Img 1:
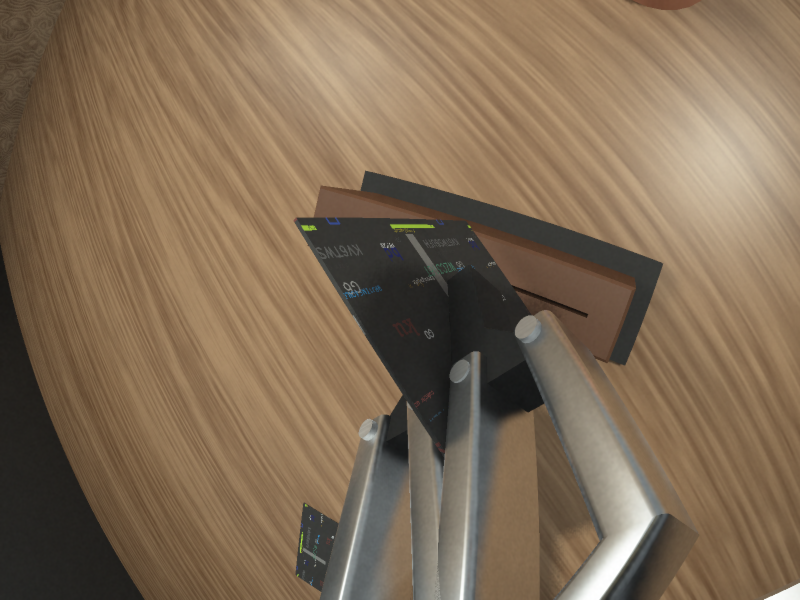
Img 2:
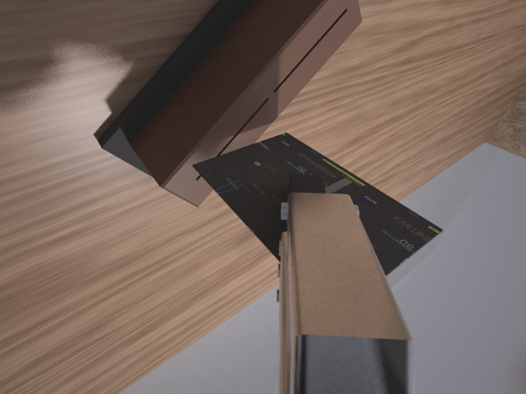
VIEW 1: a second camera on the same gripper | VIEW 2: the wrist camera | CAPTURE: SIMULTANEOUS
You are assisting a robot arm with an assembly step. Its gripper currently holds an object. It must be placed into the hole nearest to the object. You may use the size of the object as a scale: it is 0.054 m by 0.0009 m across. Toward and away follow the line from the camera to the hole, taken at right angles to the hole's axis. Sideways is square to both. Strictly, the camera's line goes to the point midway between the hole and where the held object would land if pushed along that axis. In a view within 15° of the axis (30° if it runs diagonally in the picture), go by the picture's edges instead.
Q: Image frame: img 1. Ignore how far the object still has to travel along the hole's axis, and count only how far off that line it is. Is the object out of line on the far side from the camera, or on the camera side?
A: On the camera side, 0.9 mm.
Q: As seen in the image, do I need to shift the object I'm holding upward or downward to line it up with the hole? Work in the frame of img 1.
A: downward
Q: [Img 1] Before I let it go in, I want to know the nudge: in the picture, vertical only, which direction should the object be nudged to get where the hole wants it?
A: Down
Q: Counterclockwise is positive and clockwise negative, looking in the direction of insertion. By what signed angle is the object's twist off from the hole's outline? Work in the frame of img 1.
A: -36.0°
